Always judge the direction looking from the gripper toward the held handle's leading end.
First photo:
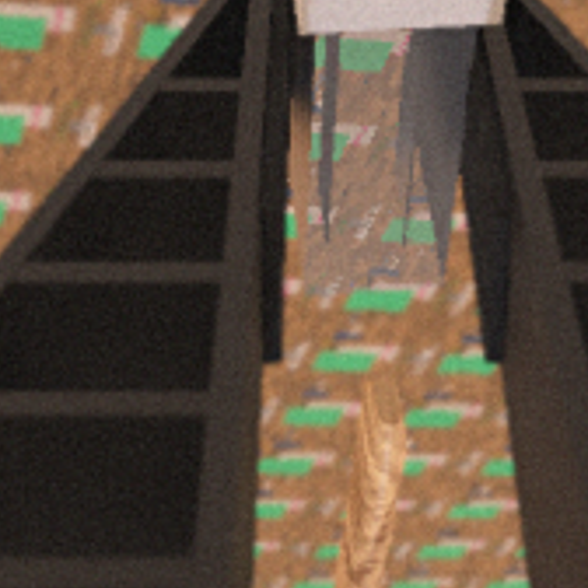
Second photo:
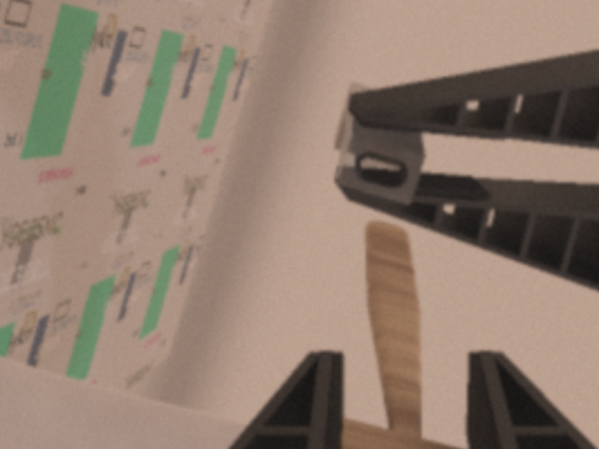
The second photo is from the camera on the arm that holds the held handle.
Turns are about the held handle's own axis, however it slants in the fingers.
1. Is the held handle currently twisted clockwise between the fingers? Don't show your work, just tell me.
Yes
